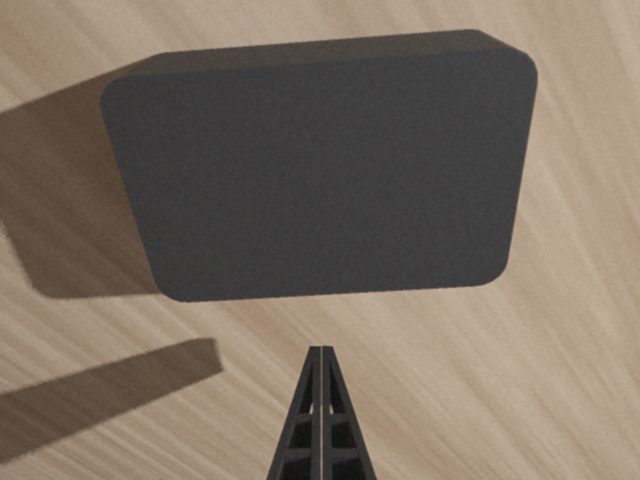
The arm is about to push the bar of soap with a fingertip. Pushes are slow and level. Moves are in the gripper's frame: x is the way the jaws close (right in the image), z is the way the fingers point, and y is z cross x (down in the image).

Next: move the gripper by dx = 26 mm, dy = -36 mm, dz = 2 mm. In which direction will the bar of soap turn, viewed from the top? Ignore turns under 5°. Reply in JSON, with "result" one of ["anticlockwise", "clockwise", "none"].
{"result": "anticlockwise"}
